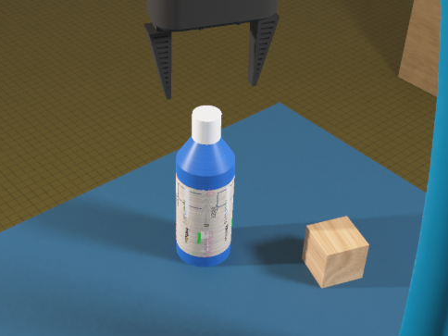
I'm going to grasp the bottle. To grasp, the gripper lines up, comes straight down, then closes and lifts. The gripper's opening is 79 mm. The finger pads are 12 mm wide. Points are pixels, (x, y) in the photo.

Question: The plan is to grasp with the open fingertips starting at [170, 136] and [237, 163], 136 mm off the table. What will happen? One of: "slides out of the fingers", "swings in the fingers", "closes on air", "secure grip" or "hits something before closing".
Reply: secure grip
